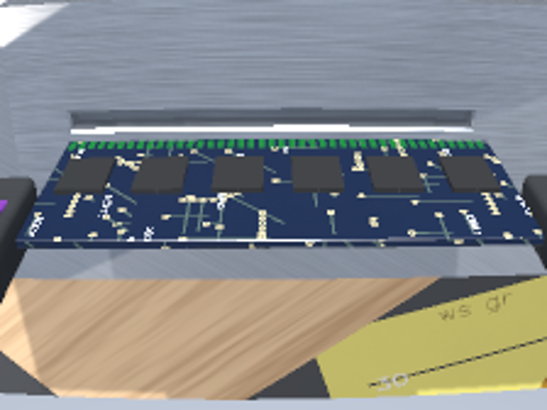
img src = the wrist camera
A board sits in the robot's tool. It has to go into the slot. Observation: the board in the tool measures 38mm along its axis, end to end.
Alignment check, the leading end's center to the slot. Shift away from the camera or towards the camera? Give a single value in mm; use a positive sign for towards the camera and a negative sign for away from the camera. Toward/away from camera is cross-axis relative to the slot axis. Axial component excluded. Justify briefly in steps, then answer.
Leading end at [278, 142], slot at [272, 119]
Gap along the axis ≈ 10.5 mm
Pushed straight in, it lands at [278, 121]
Its miss has a component of 2.6 px away from the camera
Scale that way ≈ 4.33 px/mm
Offset = 2.6 / 4.33 = 0.6 mm
Answer: 0.6
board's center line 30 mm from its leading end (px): [280, 218]
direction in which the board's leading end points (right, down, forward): [-0.04, -0.50, 0.86]
